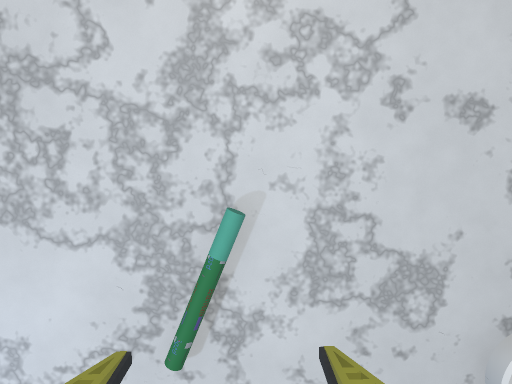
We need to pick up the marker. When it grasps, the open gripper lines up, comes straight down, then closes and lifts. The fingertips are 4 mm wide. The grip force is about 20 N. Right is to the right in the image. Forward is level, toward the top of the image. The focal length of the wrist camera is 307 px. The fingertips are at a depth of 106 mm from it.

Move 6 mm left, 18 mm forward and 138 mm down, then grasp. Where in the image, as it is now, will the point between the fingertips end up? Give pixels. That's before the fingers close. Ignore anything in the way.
(232, 222)

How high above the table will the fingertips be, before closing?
13 mm

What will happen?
It slips out of the fingers as they lift.

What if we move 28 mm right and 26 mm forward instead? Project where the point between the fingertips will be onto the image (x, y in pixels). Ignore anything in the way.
(308, 280)

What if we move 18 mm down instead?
(229, 326)

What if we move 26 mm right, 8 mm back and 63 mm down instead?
(282, 295)
